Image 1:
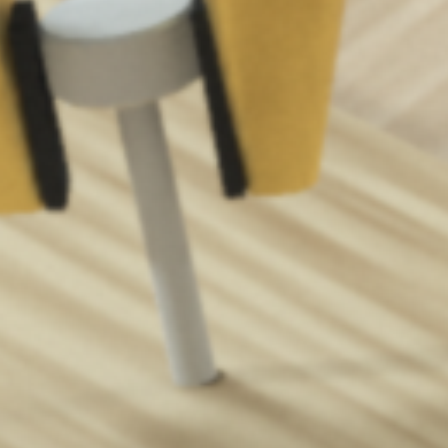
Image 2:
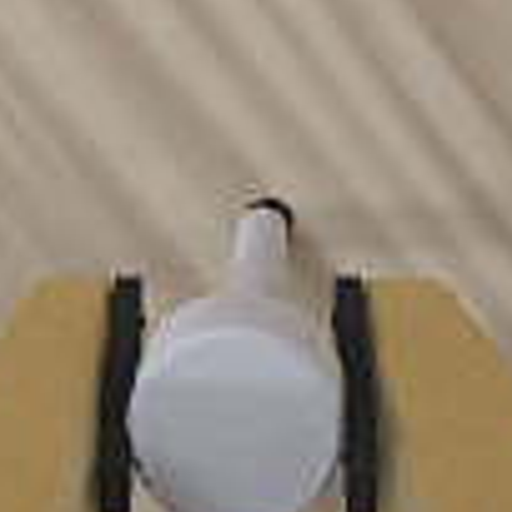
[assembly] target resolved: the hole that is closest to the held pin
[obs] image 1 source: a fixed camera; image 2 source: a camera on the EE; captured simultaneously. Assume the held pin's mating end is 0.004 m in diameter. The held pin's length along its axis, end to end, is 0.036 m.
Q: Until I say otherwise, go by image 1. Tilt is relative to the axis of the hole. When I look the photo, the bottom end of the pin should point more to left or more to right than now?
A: left
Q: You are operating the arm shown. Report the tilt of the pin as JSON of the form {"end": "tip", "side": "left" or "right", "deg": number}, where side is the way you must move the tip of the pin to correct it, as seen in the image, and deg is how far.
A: {"end": "tip", "side": "left", "deg": 4}
